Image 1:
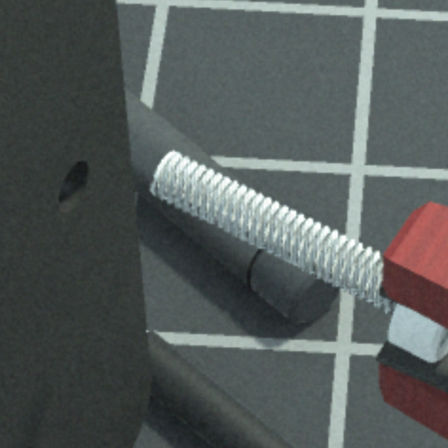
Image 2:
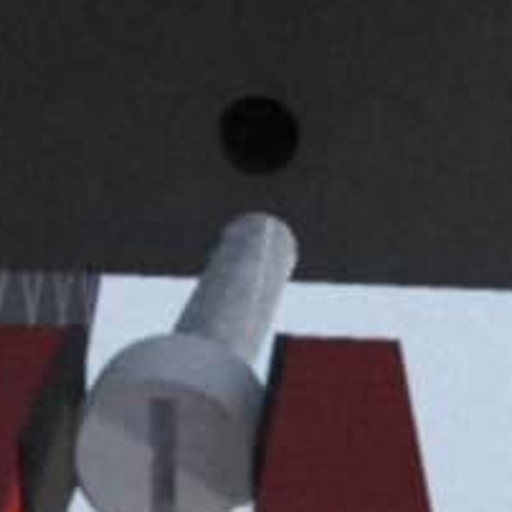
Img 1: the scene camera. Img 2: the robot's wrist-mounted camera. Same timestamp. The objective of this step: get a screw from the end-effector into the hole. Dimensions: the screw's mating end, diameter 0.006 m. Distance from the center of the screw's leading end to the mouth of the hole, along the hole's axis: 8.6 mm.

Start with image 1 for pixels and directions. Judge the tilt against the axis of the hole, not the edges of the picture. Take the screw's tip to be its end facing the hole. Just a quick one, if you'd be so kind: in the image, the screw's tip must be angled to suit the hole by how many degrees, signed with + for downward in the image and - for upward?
+4°
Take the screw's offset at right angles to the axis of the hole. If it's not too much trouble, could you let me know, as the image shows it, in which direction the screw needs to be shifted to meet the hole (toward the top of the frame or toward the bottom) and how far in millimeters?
Toward the bottom of the frame, 5.5 mm
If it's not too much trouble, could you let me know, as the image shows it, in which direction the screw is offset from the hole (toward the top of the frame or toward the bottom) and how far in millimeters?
Toward the top of the frame, 5.5 mm
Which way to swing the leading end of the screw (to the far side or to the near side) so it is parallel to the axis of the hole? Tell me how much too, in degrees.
2° to the far side
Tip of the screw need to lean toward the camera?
No
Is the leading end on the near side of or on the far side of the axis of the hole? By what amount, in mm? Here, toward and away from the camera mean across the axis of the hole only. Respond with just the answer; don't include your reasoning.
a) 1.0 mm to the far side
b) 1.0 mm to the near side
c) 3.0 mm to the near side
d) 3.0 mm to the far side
d
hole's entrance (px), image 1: (73, 186)
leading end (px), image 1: (163, 172)
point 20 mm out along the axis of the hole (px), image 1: (223, 248)
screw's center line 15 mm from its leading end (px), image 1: (273, 227)
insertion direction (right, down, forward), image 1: [-0.90, -0.35, 0.27]
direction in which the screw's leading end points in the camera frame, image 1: [-0.87, -0.42, 0.24]
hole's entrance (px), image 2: (257, 135)
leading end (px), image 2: (258, 249)
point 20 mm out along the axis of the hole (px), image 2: (236, 224)
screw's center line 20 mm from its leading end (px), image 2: (216, 342)
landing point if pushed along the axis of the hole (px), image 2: (266, 210)
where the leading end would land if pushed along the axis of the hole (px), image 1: (100, 147)
